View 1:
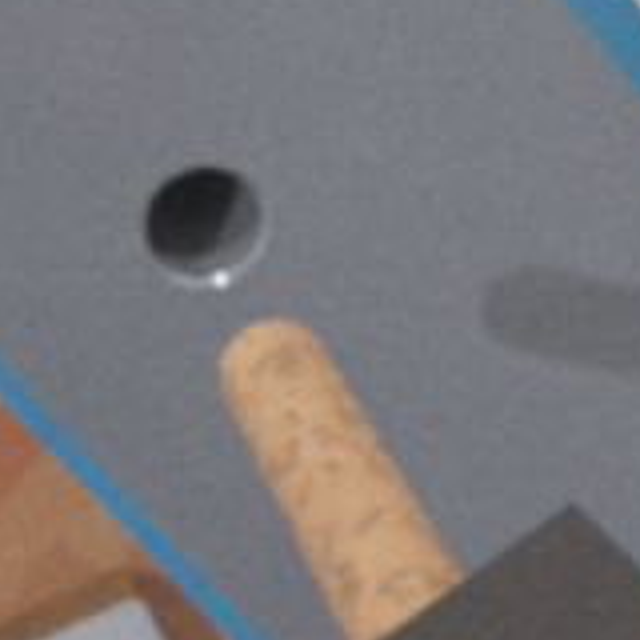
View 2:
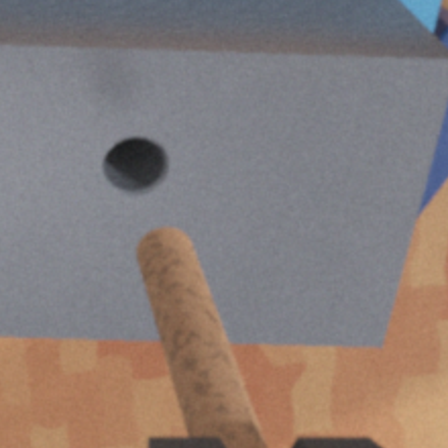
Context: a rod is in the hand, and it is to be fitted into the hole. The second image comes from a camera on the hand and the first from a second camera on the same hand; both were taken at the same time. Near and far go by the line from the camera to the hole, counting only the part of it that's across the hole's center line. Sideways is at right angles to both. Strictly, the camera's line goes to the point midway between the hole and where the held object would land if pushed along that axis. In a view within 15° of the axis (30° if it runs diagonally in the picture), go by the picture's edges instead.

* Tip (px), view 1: (272, 370)
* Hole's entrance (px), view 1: (205, 226)
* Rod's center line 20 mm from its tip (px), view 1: (394, 590)
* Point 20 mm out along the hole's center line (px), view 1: (297, 387)
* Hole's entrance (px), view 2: (134, 166)
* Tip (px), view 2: (164, 250)
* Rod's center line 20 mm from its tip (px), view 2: (211, 393)
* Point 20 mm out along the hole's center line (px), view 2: (169, 273)
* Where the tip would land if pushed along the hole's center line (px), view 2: (134, 161)
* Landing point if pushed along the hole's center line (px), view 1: (196, 233)
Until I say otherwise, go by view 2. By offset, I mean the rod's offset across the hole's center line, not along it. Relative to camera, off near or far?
Near
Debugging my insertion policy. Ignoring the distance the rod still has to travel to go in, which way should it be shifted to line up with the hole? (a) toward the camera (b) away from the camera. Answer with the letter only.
b
